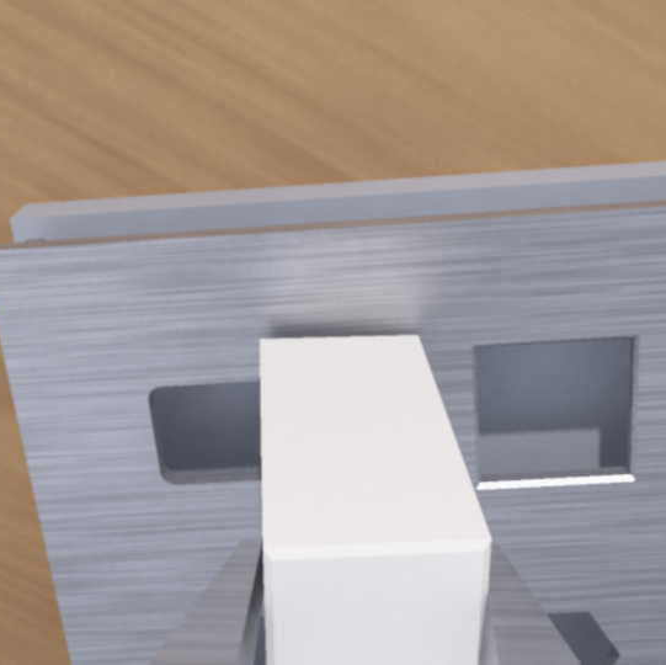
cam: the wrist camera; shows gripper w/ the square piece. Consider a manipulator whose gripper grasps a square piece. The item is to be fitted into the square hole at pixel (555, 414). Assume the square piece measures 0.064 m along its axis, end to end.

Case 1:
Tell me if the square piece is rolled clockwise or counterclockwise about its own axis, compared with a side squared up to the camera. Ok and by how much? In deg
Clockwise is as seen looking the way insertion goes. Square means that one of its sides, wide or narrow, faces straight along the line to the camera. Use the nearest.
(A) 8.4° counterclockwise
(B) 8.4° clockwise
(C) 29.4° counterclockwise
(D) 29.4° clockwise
B
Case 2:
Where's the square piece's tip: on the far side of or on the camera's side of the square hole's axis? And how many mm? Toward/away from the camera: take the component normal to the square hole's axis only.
8.2 mm to the camera's side
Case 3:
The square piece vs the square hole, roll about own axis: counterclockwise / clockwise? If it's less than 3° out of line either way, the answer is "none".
Clockwise
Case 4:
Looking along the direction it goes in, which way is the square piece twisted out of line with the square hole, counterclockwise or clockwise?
It's twisted 4.8° clockwise out of line.
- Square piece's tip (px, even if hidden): [338, 405]
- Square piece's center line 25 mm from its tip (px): [350, 478]
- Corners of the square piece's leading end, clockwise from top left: [266, 342], [411, 338], [407, 465], [269, 470]
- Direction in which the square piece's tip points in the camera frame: [-0.09, -0.39, 0.92]
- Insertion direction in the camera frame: [0.02, -0.39, 0.92]
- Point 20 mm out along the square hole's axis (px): [574, 472]
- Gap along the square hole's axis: 2.7 mm
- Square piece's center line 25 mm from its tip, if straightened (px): [332, 479]
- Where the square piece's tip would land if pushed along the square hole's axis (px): [339, 398]
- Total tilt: 6.2°
